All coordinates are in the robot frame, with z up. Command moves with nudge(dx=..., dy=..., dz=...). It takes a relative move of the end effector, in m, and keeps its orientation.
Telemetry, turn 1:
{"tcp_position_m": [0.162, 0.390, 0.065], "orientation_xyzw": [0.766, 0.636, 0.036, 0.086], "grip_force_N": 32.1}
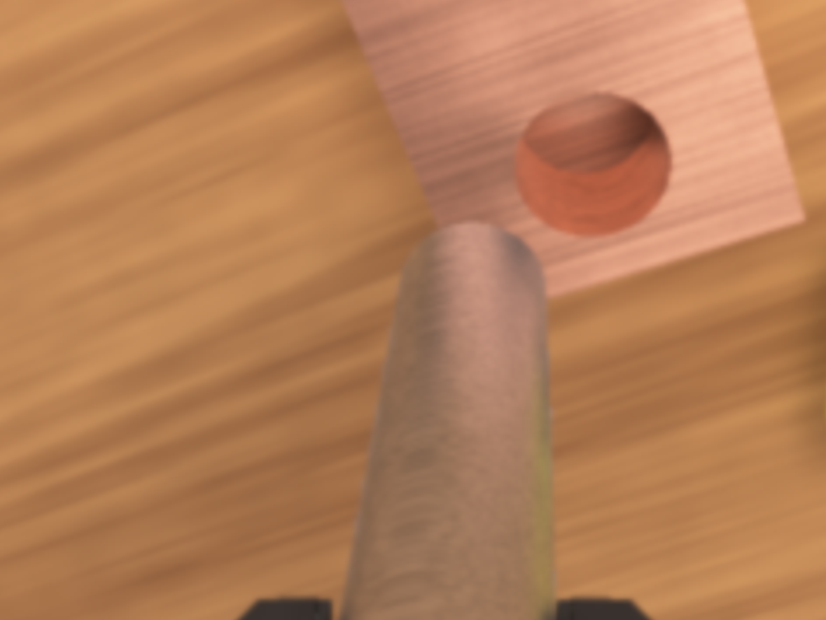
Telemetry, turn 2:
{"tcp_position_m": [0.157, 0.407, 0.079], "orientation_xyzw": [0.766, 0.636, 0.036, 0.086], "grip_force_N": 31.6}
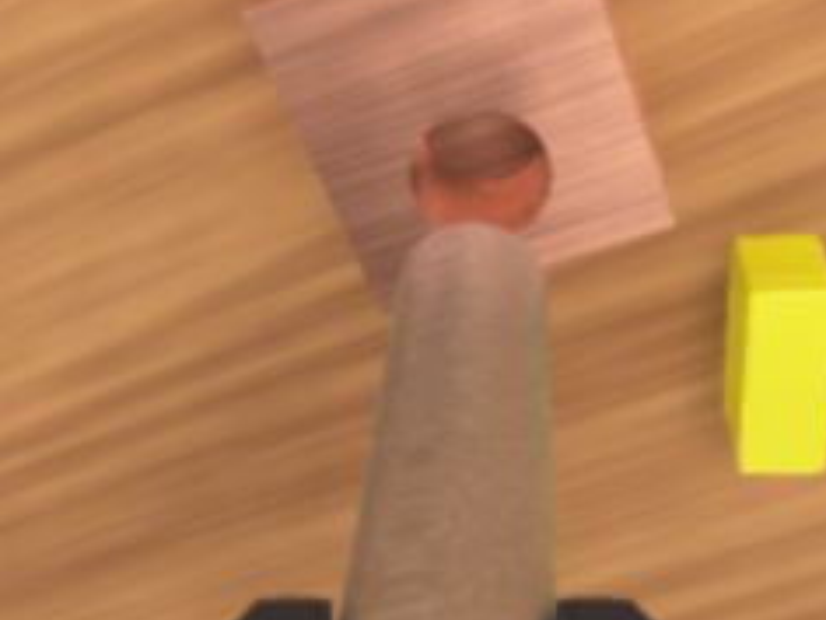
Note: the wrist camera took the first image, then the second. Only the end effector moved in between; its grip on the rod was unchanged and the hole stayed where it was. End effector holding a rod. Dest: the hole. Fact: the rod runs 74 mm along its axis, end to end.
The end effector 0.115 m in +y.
nudge(dx=0.000, dy=0.115, dz=0.000)
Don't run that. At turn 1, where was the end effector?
[0.162, 0.390, 0.065]
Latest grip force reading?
31.6 N
